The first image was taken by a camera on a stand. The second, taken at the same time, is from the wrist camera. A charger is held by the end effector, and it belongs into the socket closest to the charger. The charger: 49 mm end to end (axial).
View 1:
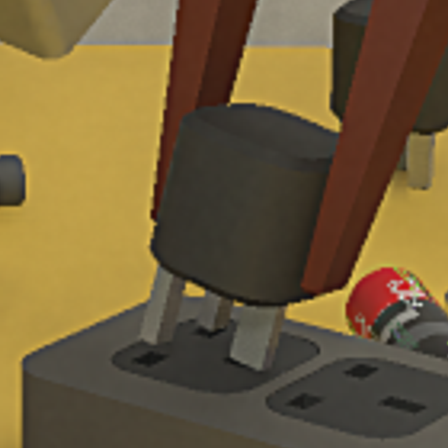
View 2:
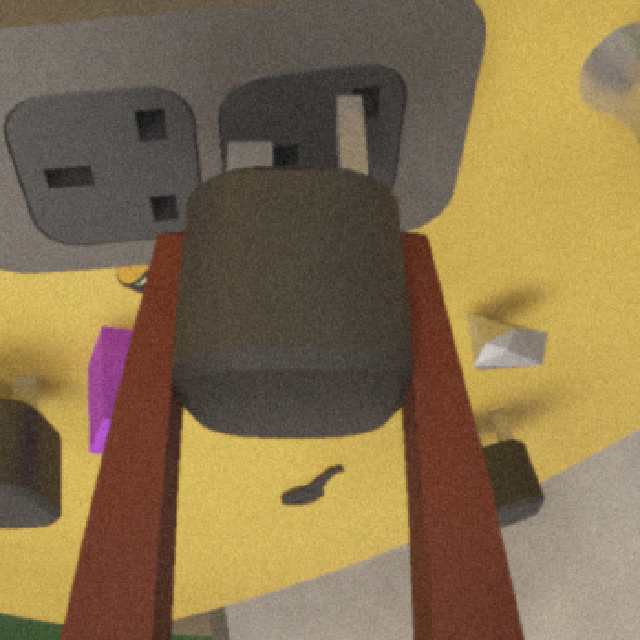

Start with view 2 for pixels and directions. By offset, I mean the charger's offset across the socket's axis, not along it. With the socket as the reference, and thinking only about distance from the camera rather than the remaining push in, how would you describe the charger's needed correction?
Further from the camera
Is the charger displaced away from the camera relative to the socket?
No
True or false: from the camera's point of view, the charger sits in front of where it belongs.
True
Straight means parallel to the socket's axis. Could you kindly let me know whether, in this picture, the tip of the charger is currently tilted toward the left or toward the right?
The tip is tilted toward the right.
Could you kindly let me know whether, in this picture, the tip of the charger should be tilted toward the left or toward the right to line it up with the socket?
The tip should be tilted toward the left.
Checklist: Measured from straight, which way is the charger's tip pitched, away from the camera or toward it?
The tip is pitched 7° toward the camera.
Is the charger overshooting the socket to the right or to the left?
left
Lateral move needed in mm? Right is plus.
3.4 mm
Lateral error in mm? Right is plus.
-3.4 mm
